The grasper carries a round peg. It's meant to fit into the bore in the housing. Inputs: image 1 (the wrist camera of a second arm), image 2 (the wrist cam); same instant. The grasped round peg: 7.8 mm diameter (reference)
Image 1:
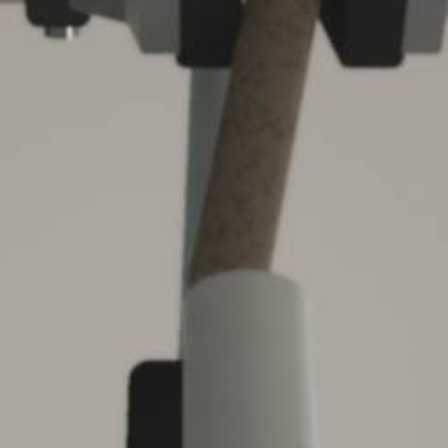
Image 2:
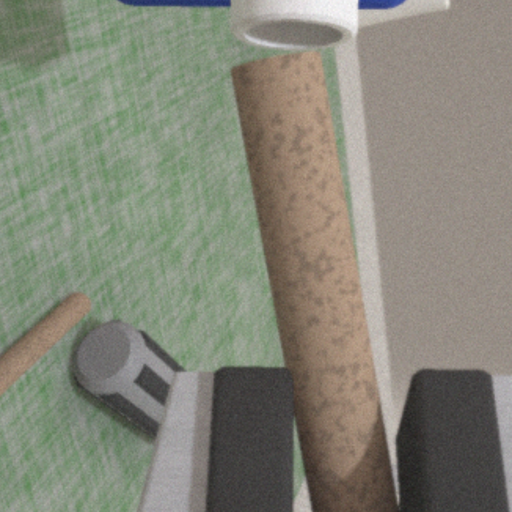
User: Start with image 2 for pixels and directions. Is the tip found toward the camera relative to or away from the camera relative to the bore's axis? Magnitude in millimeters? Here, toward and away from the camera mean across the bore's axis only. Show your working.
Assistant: Tip at [275, 61], bore at [293, 35]
Gap along the axis ≈ 3.4 mm
Pushed straight in, it lands at [275, 21]
Its miss has a component of 14.4 px toward the camera
Scale that way ≈ 3.11 px/mm
Offset = 14.4 / 3.11 = 4.6 mm
Answer: 4.6 mm toward
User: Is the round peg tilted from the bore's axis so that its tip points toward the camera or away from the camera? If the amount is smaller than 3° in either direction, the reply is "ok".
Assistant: toward
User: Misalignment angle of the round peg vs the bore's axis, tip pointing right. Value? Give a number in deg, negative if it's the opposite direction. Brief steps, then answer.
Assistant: Tip at [275, 61]
30 mm back along its center line: [336, 402]
If it were straight, that would be at [270, 417]
The difference has a component of 66.7 px right
At about 11.56 px/mm, that's 66.7 / 11.56 = 5.8 mm
Its rear end leans asin(5.8 / 30) = 11° that way, so its tip points left
Answer: -11
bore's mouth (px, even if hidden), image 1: [245, 299]
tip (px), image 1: [225, 291]
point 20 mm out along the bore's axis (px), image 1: [240, 120]
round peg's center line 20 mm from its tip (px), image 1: [261, 111]
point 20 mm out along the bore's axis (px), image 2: [290, 259]
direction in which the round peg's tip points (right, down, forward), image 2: [-0.18, -0.98, -0.12]
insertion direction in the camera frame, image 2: [0.01, -1.00, 0.01]
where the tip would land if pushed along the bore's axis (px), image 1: [226, 323]
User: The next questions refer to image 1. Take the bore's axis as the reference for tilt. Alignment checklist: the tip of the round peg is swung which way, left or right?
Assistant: left
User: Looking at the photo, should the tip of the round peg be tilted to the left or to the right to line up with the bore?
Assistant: To the right.
